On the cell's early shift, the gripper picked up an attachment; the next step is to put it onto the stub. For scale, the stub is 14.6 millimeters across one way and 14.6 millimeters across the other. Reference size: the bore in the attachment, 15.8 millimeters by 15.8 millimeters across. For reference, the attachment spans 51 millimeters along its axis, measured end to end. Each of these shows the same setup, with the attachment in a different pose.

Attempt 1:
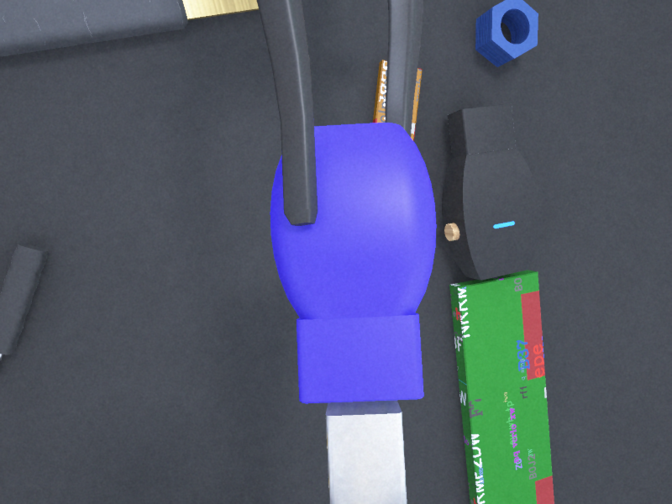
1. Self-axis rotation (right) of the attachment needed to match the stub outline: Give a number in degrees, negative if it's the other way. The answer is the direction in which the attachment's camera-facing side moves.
0
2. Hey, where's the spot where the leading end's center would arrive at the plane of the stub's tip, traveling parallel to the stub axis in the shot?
(361, 404)
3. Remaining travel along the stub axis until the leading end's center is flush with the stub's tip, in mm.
3.4 mm

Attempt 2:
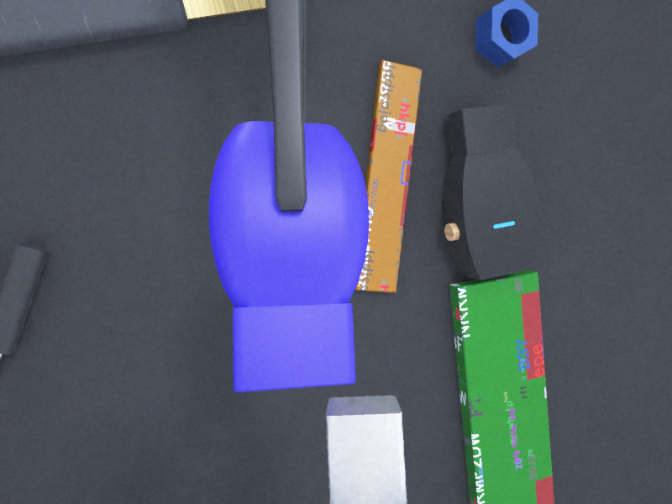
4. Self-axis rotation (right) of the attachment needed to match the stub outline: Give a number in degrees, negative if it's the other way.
-13
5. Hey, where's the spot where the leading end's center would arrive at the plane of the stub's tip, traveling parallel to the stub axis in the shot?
(292, 406)
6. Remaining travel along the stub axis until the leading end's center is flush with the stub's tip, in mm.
5.4 mm

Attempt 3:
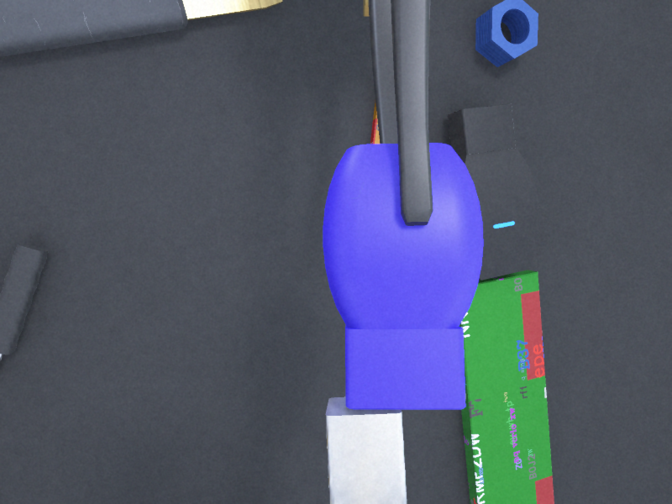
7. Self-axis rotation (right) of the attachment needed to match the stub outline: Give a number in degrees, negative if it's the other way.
0
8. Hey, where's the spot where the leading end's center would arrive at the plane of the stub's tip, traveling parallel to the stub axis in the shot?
(400, 398)
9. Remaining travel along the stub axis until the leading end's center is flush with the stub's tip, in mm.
0.6 mm

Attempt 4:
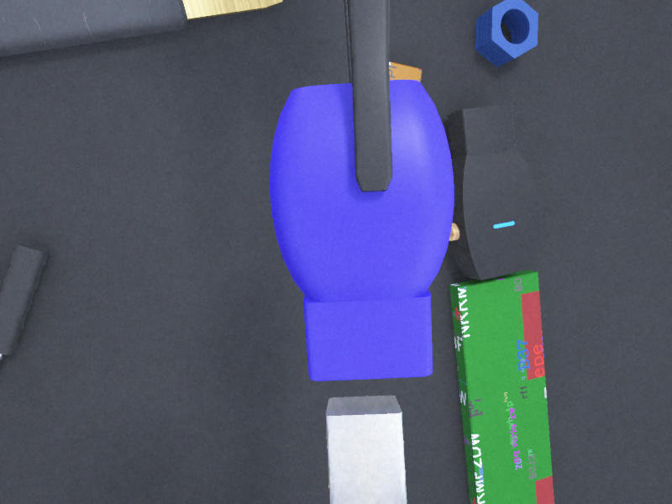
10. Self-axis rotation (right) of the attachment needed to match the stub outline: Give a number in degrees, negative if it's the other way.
1
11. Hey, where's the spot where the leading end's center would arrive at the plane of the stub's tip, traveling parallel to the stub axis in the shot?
(371, 404)
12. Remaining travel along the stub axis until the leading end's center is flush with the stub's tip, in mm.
10.2 mm

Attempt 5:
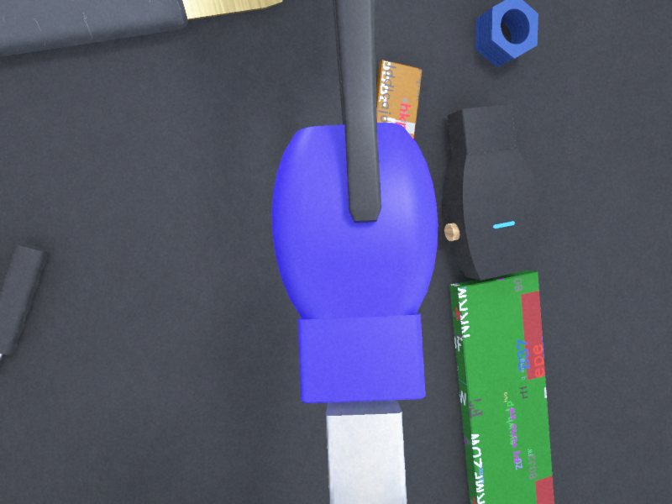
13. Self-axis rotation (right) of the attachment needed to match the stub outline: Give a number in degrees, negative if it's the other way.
0
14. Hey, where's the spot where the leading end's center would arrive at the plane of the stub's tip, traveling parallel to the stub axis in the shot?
(362, 404)
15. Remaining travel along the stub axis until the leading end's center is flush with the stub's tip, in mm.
3.4 mm

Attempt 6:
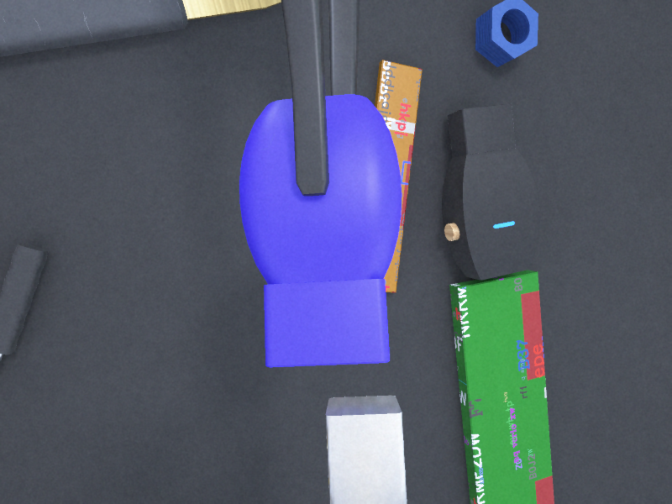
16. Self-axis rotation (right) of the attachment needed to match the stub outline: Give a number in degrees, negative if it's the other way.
2
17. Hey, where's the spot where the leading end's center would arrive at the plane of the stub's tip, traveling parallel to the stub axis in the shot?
(333, 407)
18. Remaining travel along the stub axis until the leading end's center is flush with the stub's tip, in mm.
9.6 mm

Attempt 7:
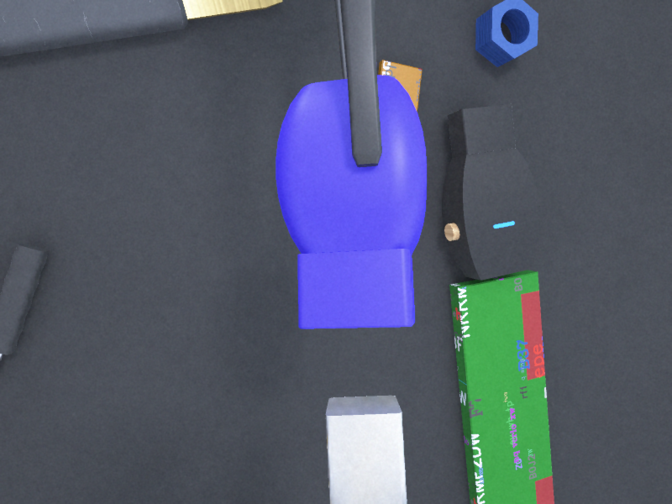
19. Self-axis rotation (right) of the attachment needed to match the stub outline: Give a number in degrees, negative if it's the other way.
9
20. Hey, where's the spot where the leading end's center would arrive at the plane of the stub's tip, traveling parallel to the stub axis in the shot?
(365, 398)
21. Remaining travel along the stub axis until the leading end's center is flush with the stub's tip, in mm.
15.7 mm

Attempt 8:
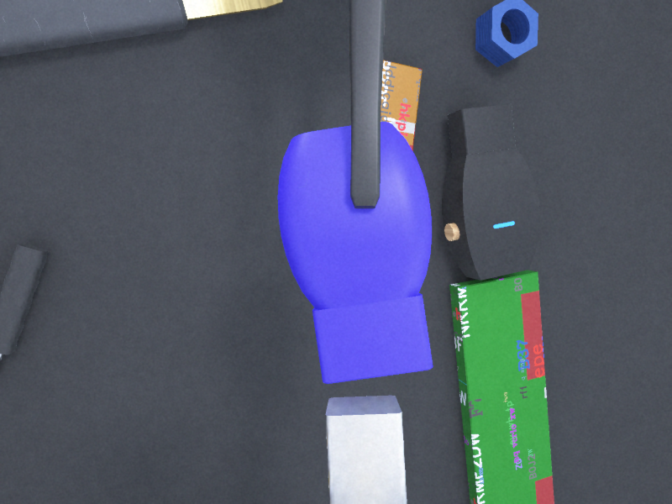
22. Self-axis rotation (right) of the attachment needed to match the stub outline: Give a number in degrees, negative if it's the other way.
0
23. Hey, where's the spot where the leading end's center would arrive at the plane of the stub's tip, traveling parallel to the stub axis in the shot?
(376, 393)
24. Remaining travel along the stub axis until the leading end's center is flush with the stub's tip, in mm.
6.5 mm
